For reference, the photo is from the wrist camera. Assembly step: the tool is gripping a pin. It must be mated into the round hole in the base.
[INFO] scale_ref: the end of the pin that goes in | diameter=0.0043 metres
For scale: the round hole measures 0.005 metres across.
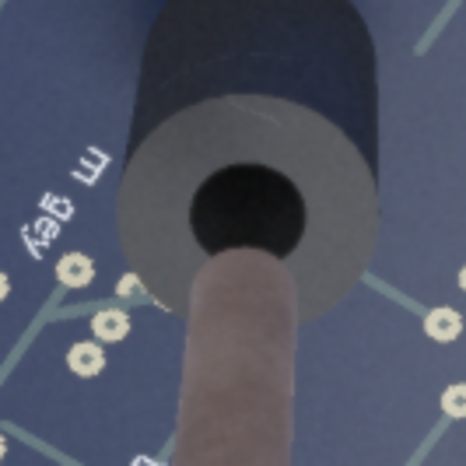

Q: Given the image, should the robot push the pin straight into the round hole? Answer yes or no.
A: Yes. It's lined up and straight, so push it straight in.

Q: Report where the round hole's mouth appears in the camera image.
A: (247, 216)

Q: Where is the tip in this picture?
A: (244, 296)

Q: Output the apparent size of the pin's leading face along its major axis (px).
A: 106 px

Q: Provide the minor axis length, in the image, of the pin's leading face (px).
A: 95 px

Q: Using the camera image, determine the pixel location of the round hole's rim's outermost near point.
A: (252, 162)

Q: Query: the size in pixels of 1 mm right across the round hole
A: 23.4

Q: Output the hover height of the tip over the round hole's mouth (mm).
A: 6.7 mm

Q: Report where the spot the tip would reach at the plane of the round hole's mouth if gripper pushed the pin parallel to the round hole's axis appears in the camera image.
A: (250, 218)
